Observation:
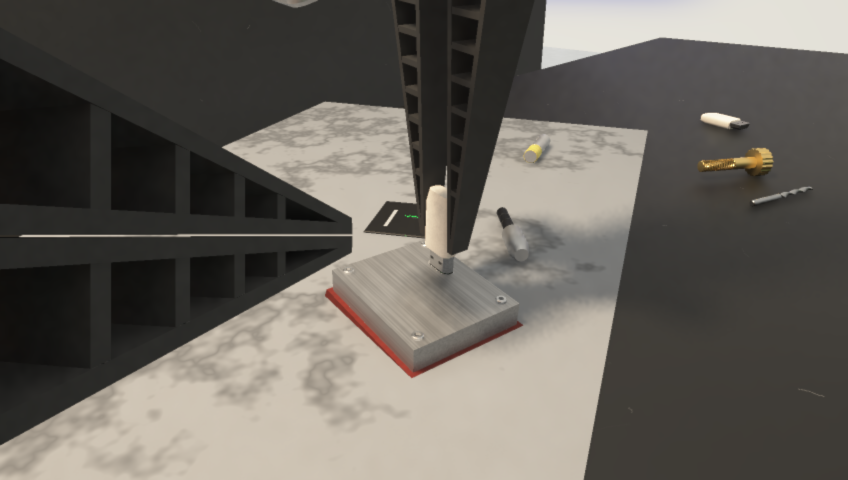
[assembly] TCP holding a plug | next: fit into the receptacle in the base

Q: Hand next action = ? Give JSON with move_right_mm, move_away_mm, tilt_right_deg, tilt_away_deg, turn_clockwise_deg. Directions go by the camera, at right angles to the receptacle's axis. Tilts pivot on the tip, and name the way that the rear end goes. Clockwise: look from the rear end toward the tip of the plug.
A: {"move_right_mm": 0.0, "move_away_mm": 0.1, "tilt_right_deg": 0, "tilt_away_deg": 0, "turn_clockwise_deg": 0}
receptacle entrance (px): [439, 267]
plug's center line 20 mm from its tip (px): [441, 228]
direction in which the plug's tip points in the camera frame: [-0.03, 0.87, 0.49]
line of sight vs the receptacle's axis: 57°
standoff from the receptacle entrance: 0.2 mm
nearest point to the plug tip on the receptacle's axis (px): [439, 266]
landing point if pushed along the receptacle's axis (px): [439, 267]
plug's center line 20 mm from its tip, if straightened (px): [441, 228]
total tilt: 0°
